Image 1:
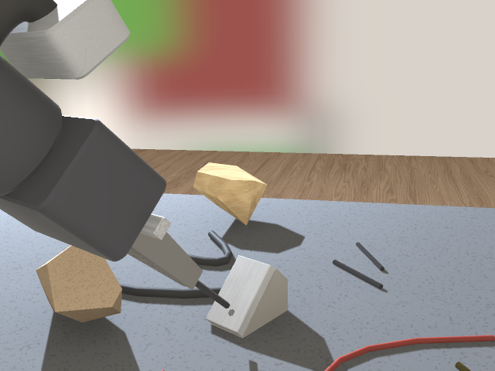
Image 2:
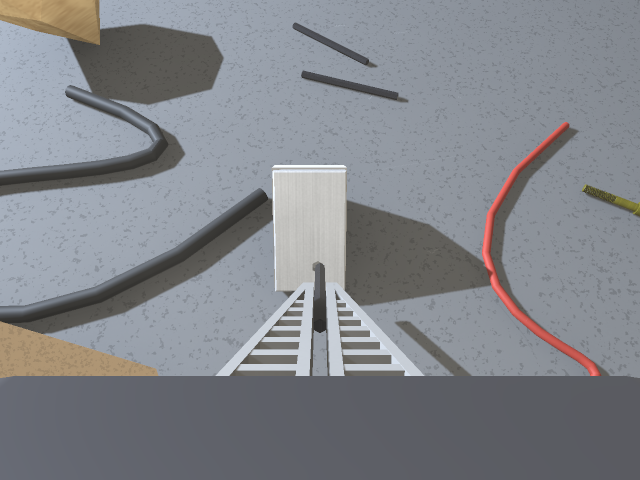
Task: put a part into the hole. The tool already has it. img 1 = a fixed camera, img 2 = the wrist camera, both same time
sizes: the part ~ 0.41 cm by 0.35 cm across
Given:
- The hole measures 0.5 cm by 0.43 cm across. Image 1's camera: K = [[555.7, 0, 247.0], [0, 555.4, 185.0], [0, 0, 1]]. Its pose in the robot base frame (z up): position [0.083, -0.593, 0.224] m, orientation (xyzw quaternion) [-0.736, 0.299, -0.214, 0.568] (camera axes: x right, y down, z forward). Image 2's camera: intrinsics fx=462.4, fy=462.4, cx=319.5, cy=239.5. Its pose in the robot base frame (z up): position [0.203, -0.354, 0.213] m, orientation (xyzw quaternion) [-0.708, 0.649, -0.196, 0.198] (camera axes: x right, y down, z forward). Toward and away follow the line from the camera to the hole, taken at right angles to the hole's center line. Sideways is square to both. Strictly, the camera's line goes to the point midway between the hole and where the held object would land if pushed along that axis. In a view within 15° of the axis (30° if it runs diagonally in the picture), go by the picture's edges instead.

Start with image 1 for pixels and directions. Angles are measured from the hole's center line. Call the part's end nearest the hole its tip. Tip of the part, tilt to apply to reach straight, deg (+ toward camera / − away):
-1.6°
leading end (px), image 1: x=227, y=305
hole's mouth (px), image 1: x=231, y=312
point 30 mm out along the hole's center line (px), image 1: x=206, y=293
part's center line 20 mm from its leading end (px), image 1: x=210, y=293
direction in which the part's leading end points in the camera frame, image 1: [0.50, 0.54, 0.68]
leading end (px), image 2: x=319, y=267
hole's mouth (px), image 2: x=317, y=267
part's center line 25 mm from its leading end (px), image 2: x=319, y=288
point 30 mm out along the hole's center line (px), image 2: x=320, y=291
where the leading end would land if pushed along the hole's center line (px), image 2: x=319, y=262
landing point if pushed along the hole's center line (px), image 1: x=233, y=310

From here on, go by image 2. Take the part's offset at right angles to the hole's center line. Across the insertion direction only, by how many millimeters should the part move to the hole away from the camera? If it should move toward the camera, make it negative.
+2 mm
